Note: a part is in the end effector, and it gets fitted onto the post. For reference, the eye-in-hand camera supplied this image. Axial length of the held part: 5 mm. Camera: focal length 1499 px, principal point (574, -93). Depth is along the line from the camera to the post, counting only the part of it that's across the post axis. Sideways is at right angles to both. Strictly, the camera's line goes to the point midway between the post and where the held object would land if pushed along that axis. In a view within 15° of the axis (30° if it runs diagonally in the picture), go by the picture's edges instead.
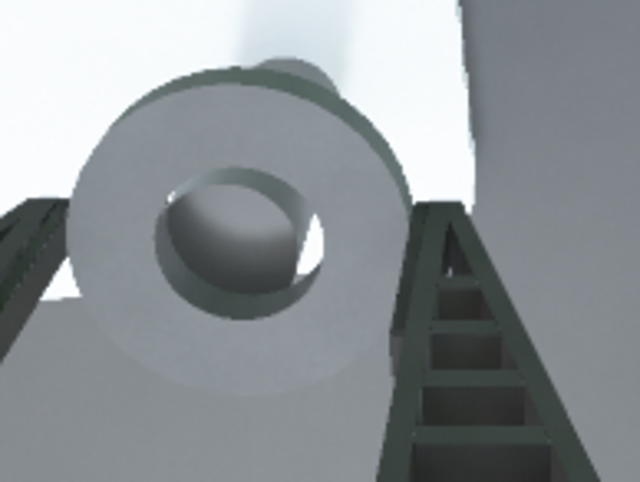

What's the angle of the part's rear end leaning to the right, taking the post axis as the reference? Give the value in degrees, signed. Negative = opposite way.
0

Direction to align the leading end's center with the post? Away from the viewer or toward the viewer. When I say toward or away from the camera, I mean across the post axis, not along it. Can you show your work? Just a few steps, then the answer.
Leading end at (248, 221), post at (224, 254)
Gap along the axis ≈ 3.1 mm
Pushed straight on, it lands at (254, 208)
Its miss has a component of 53.2 px toward the viewer
Scale that way ≈ 10.08 px/mm
Offset = 53.2 / 10.08 = 5.3 mm
Answer: Away

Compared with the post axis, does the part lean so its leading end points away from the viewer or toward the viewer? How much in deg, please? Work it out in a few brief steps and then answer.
If it were straight, the part would be seen about 23° from end-on
It's seen about 29° from end-on
Its rear end leans 29 - 23 = 6° away from the viewer, so its leading end points toward the viewer
Answer: 6° toward

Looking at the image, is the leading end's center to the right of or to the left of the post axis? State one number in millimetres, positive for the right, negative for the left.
0.9
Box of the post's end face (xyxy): [149, 184, 298, 323]
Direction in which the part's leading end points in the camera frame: [-0.02, -0.26, 0.97]
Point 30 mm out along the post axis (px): (154, 415)
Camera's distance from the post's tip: 14.9 cm
